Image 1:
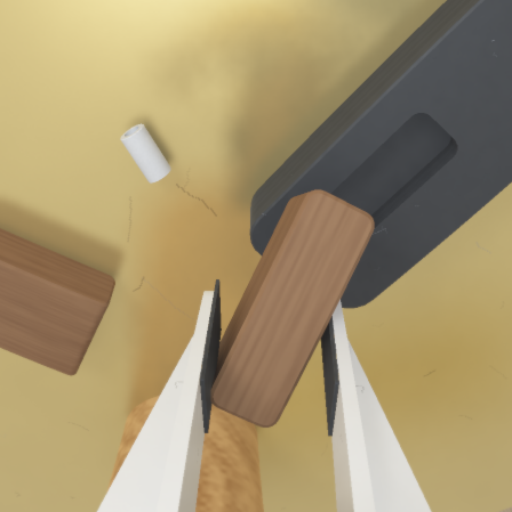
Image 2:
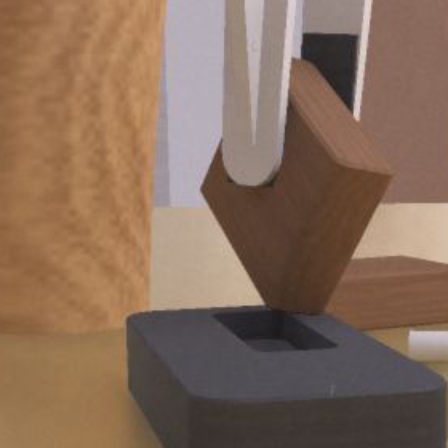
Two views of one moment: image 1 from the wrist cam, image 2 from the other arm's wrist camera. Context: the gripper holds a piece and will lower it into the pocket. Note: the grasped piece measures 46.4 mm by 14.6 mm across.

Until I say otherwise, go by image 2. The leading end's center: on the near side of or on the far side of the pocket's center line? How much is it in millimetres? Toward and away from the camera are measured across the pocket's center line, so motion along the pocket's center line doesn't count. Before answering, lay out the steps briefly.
Image 2: leading end at [257, 250], pocket at [270, 329]
Image 1: leading end at [278, 289], pocket at [372, 193]
Let g be the gap along the axis, d the offset away from image 2's camera, and s the offset to the right in image 2
s ≈ -2.3 mm
In image 2 it looks 17.2 mm out along the axis: 0.99 g + 0.17 d = 17.2
In image 1 it looks -29.2 mm across the axis (right is positive): -0.96 d - 0.28 s = -29.2
Solving: g = 12.0 mm, d = 31.1 mm
So: far side, 31.1 mm
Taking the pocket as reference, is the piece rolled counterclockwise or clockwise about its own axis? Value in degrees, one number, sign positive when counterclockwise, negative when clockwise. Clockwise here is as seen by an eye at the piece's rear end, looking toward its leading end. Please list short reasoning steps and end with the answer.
Across its leading end, its midline runs from [231, 246] to [283, 254]
Matched to the pocket, that would run from [230, 242] to [285, 258]
So it's rolled about 13° counterclockwise
So: 13
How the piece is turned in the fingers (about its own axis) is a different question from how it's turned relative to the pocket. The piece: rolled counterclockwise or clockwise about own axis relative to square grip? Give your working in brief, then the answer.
Across its leading end, its midline runs from [231, 246] to [283, 254]
Square in the fingers, that would run from [238, 254] to [277, 246]
So it's rolled about 25° clockwise
So: clockwise
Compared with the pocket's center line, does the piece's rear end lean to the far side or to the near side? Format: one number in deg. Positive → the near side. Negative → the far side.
23
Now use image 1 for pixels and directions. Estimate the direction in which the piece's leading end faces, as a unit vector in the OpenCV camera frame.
[-0.06, -0.08, 1.00]
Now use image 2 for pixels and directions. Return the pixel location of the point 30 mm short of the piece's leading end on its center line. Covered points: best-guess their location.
[313, 131]
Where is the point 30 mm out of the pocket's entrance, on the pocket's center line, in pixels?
[267, 174]
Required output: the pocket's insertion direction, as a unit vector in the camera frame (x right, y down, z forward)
[0.03, 0.98, 0.19]
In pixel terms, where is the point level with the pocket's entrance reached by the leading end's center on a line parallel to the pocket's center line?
[258, 305]
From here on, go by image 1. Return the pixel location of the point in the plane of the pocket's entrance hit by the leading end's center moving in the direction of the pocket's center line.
[276, 260]
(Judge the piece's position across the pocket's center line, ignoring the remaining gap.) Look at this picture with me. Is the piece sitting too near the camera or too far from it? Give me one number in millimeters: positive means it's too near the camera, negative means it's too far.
-15.8 mm
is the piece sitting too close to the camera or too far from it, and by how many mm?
too far from the camera, 15.8 mm
